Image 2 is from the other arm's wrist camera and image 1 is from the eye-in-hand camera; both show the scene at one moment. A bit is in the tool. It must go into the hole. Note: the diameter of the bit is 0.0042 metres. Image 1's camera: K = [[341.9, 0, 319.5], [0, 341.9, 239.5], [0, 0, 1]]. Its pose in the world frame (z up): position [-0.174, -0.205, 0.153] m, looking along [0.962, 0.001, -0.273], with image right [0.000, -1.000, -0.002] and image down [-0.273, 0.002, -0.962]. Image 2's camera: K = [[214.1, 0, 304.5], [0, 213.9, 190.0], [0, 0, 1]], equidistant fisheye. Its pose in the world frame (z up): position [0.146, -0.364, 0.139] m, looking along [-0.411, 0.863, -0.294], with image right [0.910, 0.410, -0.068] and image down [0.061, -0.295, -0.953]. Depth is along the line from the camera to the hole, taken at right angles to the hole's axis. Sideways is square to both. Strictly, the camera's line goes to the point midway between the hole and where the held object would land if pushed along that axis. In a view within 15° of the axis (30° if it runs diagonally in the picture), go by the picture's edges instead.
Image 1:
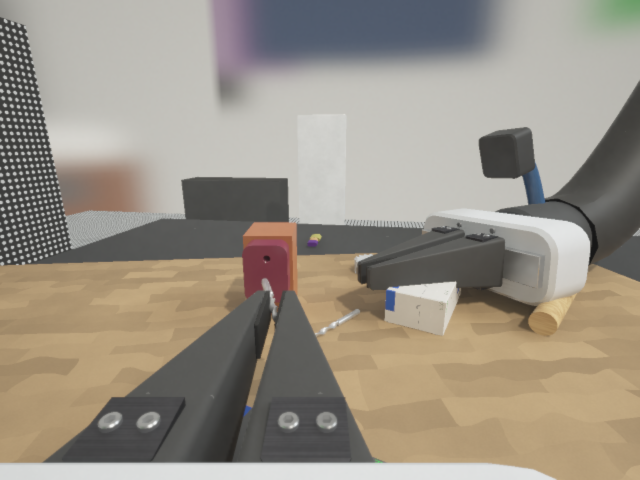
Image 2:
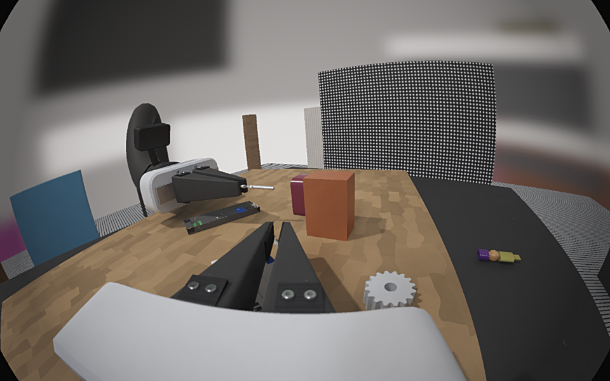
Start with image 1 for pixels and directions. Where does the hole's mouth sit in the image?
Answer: (266,258)

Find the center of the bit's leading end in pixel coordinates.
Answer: (264,281)

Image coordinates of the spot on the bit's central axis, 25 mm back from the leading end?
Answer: (269,295)

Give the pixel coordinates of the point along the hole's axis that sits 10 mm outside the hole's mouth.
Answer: (264,264)

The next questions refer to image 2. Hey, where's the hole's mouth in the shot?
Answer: (296,184)

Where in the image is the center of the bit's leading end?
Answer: (274,188)

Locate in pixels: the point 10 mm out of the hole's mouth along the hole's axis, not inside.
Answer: (288,184)

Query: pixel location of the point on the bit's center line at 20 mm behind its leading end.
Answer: (257,187)

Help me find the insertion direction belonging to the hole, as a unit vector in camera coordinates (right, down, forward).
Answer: [0.91, 0.06, -0.41]

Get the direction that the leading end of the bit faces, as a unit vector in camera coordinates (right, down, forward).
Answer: [0.99, 0.06, -0.15]

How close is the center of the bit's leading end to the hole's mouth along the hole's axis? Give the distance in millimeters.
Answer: 27 mm

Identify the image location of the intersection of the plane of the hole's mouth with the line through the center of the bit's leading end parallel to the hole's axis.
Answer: (295,189)

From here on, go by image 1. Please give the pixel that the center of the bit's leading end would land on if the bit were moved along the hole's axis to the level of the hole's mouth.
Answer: (271,265)

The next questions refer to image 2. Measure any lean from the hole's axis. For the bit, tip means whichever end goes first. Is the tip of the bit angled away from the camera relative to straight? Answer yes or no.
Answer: yes

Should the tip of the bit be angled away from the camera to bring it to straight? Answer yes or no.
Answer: no

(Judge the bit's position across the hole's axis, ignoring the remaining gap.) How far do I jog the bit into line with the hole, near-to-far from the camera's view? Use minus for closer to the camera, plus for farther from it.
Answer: +1 mm

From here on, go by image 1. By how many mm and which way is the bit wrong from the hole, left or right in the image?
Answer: 5 mm right

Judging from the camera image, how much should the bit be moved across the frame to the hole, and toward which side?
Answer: 5 mm toward the left
